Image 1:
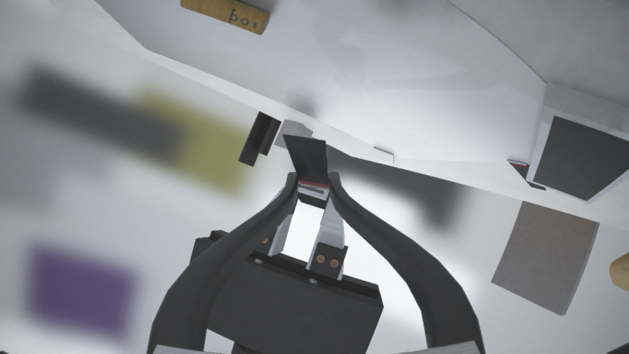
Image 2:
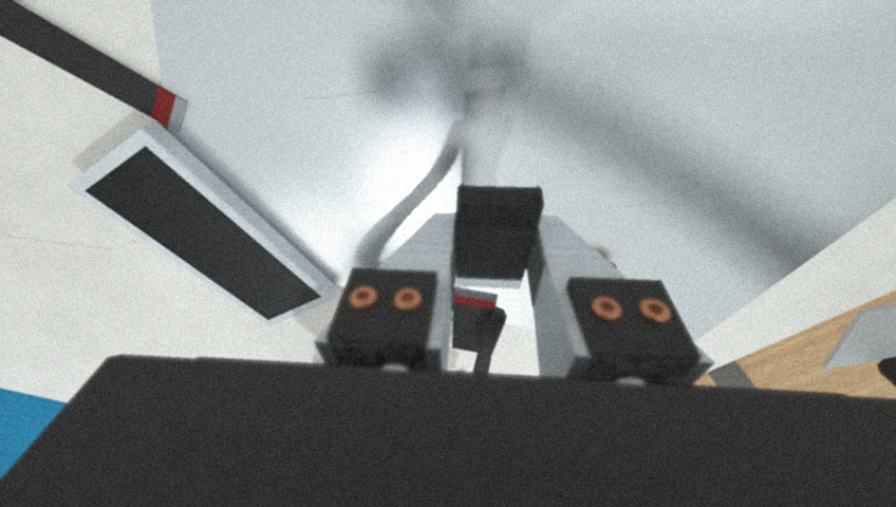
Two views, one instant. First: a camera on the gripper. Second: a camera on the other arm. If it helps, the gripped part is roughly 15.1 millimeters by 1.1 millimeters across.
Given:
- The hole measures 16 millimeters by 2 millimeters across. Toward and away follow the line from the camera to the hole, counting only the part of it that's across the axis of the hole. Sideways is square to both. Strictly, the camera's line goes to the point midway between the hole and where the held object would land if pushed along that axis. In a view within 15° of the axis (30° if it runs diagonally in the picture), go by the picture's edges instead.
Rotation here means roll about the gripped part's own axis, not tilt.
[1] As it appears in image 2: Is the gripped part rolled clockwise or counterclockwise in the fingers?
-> Counterclockwise
